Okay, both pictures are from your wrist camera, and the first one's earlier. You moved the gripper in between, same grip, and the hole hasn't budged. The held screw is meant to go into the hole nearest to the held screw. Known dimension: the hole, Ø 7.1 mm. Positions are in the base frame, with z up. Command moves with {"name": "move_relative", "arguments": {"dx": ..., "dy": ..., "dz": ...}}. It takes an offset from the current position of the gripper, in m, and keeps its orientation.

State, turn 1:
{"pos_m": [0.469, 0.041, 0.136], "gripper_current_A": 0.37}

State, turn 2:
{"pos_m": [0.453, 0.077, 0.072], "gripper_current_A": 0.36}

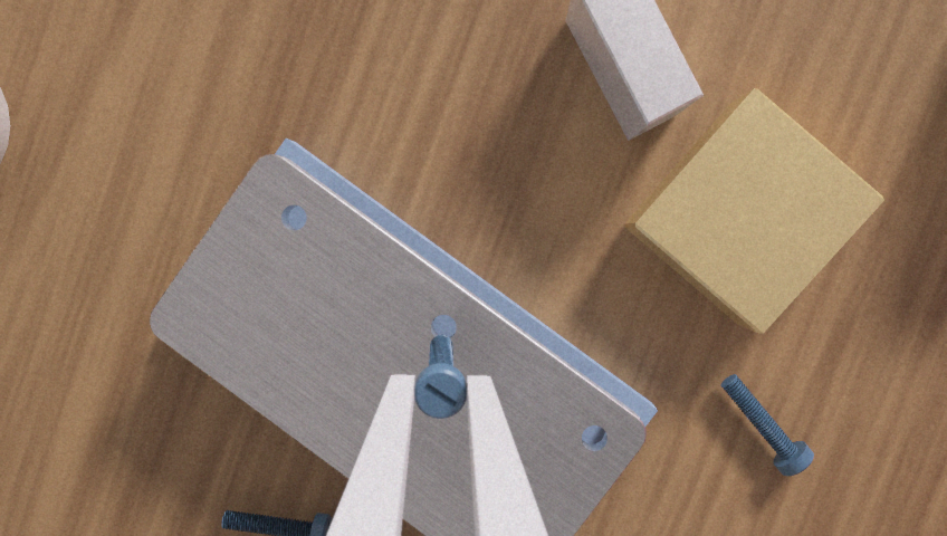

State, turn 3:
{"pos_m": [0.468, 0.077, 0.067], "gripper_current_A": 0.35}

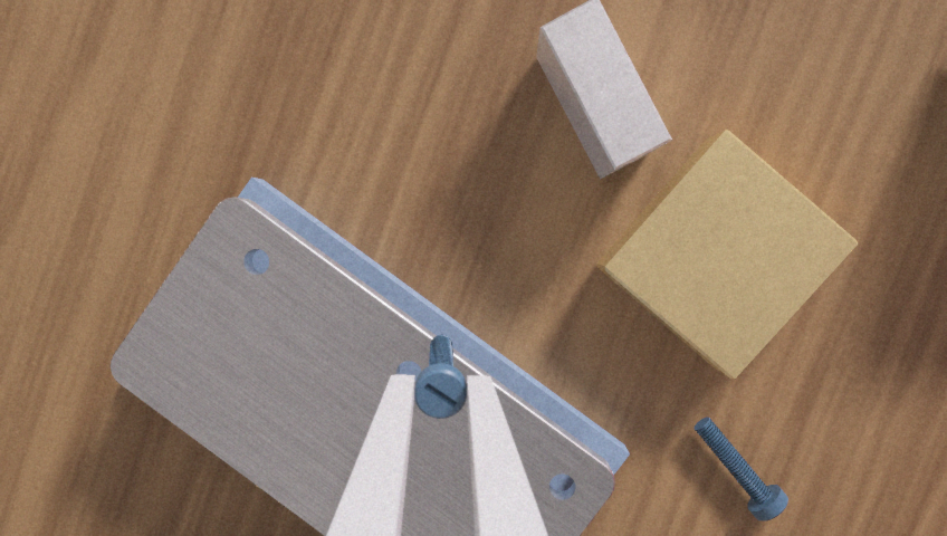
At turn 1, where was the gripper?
[0.469, 0.041, 0.136]

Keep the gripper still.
{"name": "move_relative", "arguments": {"dx": 0.000, "dy": 0.000, "dz": 0.000}}
